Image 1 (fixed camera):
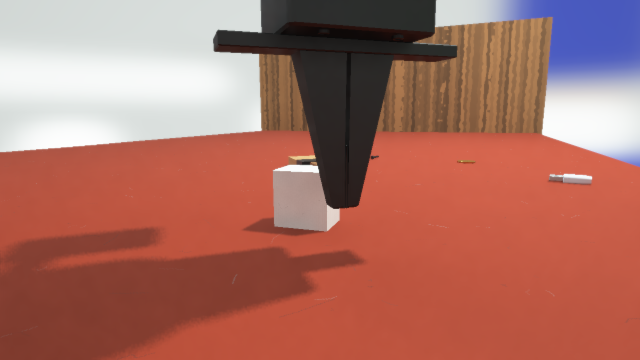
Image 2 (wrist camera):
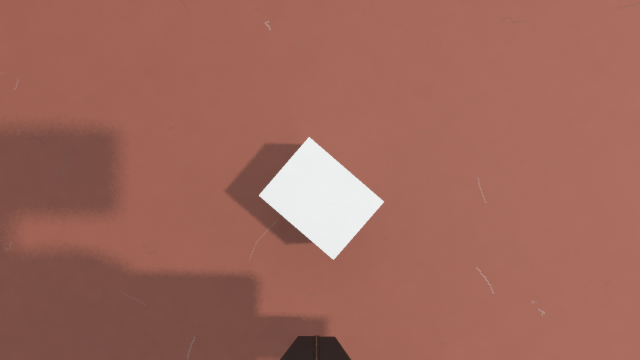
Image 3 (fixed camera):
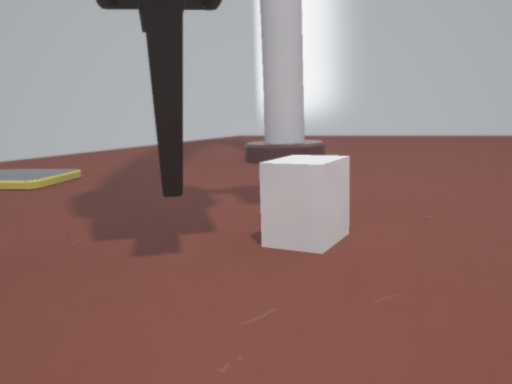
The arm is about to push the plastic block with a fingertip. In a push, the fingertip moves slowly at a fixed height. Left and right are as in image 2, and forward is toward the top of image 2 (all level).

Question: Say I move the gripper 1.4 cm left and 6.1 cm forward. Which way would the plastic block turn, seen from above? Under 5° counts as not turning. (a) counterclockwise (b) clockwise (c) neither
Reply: b

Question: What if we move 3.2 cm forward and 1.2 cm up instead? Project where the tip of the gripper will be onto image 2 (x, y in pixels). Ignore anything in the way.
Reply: [316, 269]
